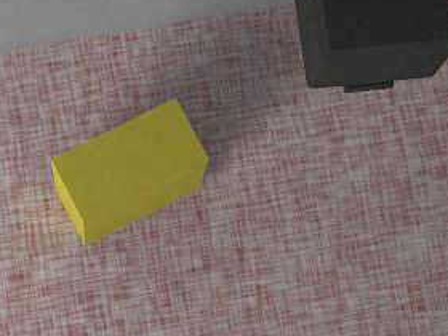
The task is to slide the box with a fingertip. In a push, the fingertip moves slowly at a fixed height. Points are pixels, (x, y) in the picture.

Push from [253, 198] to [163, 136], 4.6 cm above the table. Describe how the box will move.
It slides, and turns counterclockwise by about 25° (seen from above).
